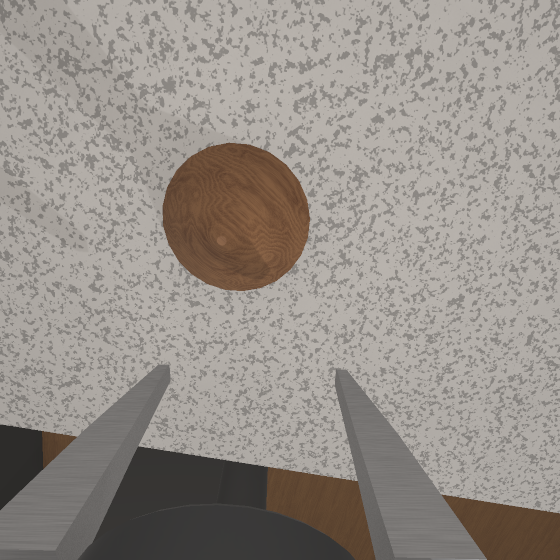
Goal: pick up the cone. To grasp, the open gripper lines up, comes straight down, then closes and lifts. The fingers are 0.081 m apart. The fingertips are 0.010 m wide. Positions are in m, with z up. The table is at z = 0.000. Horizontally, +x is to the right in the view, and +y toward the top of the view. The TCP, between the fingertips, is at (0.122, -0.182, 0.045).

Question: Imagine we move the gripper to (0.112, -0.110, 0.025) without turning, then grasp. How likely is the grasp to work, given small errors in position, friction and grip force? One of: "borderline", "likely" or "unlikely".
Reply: unlikely

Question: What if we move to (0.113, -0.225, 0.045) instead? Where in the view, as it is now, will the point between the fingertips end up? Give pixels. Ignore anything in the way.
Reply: (237, 442)

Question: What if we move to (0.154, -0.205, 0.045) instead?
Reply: (314, 412)

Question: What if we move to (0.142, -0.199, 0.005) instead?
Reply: (289, 358)

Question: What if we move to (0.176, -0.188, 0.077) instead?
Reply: (379, 433)

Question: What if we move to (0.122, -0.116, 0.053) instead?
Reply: (247, 246)

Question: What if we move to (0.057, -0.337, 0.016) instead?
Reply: (172, 530)

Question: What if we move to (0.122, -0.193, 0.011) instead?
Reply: (257, 355)

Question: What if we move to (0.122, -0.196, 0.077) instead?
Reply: (247, 449)
